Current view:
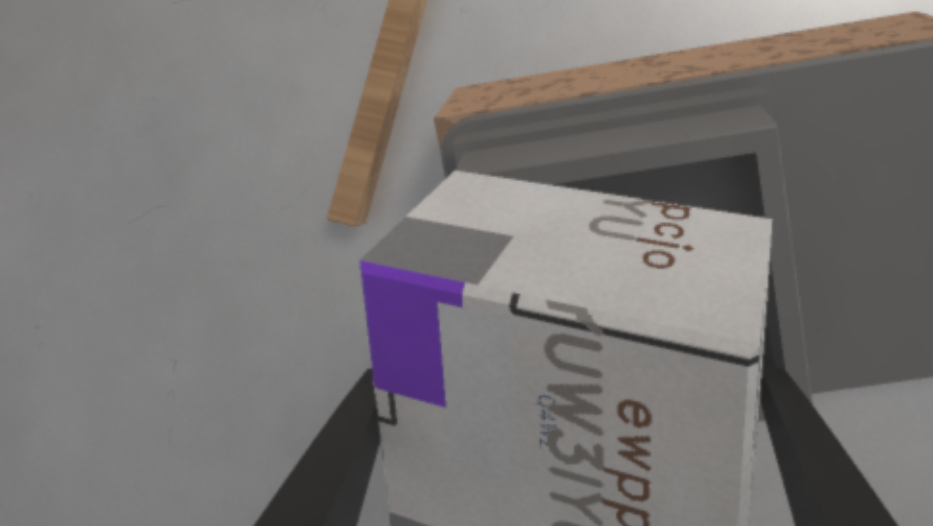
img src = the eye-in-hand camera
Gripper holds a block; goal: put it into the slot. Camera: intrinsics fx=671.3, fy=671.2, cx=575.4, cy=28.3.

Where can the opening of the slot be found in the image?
[638, 300]
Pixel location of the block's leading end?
[603, 327]
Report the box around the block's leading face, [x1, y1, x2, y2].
[463, 174, 764, 483]
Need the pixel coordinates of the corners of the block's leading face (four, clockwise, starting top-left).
[463, 174], [764, 220], [747, 483], [479, 410]
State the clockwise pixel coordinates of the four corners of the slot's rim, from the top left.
[479, 196], [756, 152], [789, 399], [530, 435]
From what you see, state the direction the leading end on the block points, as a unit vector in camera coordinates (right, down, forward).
[0.32, -0.26, 0.91]
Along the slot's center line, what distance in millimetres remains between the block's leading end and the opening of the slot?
17.7 mm
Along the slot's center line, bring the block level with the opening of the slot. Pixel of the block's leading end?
[601, 269]
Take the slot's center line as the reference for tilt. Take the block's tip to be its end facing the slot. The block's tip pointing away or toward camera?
toward
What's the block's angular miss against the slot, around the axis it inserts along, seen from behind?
10 degrees clockwise
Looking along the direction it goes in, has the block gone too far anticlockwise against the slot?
No
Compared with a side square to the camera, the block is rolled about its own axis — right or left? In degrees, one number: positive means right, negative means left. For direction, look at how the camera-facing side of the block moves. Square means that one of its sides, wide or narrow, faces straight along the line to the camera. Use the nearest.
-19
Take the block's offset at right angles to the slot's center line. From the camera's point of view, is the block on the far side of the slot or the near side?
The near side
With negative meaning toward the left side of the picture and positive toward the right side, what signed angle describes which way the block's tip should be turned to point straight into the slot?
-18°
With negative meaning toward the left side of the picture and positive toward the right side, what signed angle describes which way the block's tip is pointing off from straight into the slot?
+18°
